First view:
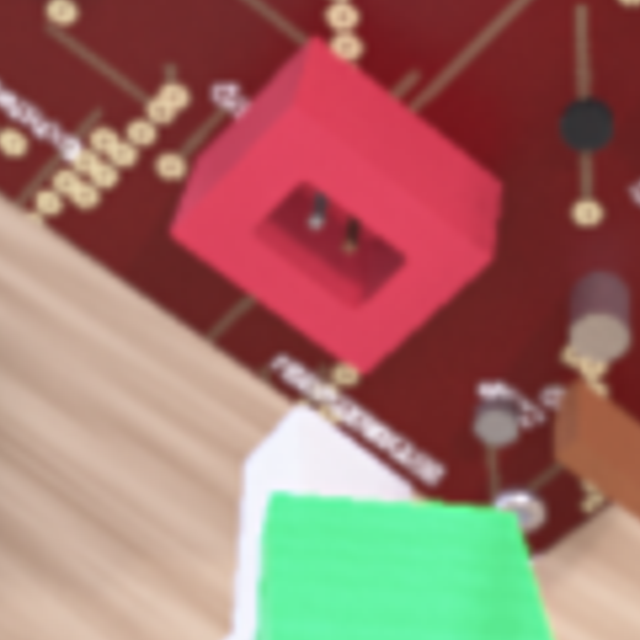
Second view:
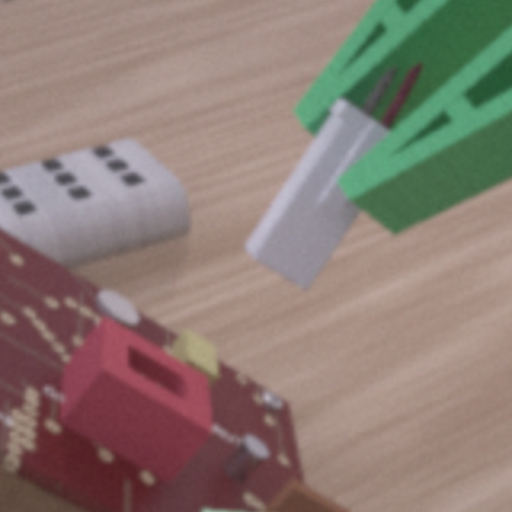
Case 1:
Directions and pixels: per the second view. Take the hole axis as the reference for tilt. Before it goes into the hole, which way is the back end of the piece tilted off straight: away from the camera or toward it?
The back end is tilted 13° away from the camera.
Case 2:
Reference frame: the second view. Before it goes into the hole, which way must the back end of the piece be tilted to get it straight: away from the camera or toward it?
The back end must be tilted 13° toward the camera.
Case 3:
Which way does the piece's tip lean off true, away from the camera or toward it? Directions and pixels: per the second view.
Toward
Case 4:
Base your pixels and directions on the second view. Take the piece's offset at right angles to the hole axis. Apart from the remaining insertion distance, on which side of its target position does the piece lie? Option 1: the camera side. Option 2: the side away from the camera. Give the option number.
2
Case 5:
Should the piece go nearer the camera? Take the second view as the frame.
Yes
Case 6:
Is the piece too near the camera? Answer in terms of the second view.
No
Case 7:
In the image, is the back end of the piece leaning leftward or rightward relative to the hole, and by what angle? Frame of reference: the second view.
Leftward, 6°
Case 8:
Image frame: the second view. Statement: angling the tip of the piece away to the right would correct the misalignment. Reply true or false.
false
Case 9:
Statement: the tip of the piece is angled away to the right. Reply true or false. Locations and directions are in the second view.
true
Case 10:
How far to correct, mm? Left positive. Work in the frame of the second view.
3 mm
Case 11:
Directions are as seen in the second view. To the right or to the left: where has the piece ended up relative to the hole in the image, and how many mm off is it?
To the right, 3 mm
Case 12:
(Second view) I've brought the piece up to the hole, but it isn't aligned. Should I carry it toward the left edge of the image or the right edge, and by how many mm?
The left edge, 3 mm
